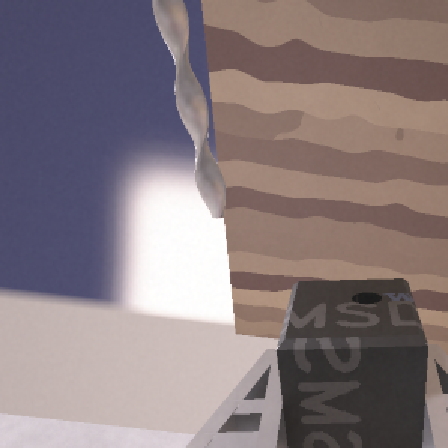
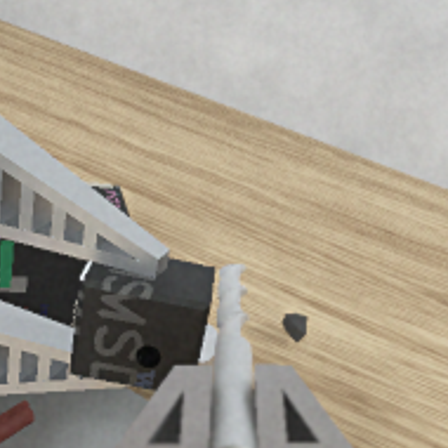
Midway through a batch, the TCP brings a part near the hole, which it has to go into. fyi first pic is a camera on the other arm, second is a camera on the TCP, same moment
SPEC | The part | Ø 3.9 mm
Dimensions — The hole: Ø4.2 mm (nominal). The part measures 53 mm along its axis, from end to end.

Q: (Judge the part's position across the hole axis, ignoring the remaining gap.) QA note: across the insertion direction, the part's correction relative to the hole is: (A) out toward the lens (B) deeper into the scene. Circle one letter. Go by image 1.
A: A
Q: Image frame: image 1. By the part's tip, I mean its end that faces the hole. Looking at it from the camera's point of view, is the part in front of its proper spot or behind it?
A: behind
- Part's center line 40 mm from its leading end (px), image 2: (233, 395)
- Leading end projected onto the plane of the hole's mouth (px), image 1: (228, 277)
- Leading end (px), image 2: (232, 270)
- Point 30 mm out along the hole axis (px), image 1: (364, 38)
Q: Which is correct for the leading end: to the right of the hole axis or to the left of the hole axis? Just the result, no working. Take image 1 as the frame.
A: Left
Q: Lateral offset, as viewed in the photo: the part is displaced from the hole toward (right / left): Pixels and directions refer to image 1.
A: Left
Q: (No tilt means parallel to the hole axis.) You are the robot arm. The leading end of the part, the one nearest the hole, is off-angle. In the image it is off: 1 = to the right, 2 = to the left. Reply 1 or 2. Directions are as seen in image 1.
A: 1
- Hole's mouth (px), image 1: (367, 298)
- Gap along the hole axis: 9.4 mm
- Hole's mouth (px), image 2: (148, 356)
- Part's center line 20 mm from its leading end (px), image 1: (180, 56)
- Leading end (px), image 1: (218, 216)
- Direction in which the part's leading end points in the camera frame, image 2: [-0.01, -0.42, 0.91]
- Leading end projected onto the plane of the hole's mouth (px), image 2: (234, 248)
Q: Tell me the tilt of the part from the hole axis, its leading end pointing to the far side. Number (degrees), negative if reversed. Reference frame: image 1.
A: -1
